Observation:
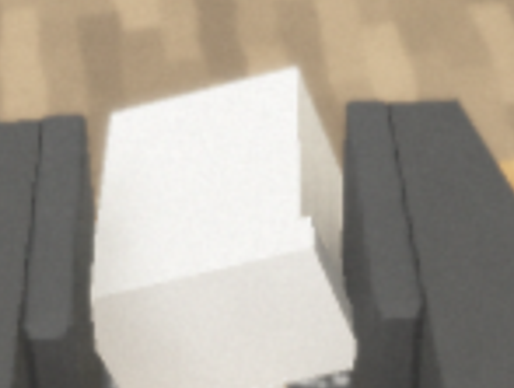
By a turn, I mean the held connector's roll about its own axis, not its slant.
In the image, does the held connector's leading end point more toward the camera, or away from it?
away
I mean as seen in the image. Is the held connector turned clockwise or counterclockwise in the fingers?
counterclockwise
